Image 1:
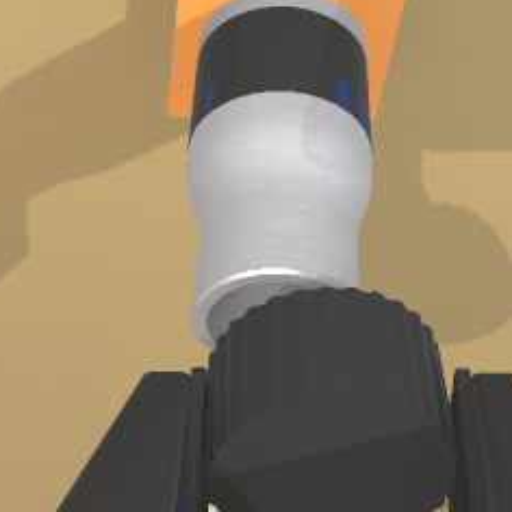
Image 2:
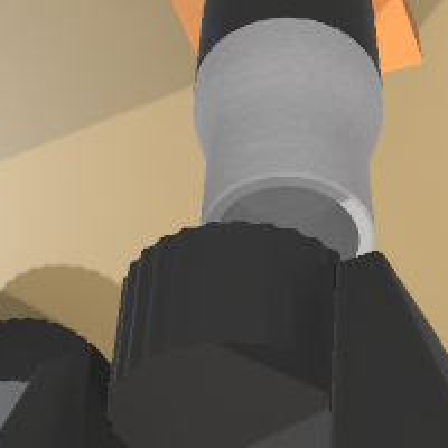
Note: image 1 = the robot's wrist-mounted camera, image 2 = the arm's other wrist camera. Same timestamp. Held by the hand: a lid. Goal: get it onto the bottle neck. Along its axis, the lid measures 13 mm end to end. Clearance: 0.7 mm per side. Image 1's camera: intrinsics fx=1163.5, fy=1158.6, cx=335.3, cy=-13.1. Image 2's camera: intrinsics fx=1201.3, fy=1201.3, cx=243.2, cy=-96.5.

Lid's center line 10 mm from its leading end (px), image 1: (331, 451)
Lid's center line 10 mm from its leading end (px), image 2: (238, 389)
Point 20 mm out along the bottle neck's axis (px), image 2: (286, 405)
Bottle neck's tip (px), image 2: (287, 240)
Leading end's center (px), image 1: (324, 367)
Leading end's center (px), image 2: (241, 298)
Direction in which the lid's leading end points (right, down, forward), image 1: [-0.08, -0.54, 0.84]
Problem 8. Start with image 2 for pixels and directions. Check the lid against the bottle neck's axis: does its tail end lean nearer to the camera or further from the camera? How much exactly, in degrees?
Further, 7°
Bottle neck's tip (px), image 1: (275, 323)
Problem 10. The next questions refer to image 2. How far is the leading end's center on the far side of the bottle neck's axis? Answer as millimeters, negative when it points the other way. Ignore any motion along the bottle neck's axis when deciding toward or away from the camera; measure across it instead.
2.5
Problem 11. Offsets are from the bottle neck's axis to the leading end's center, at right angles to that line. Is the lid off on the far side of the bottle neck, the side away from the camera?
Yes
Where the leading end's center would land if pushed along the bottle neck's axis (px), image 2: (243, 257)
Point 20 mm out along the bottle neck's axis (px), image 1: (271, 505)
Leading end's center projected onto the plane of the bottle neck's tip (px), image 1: (323, 322)
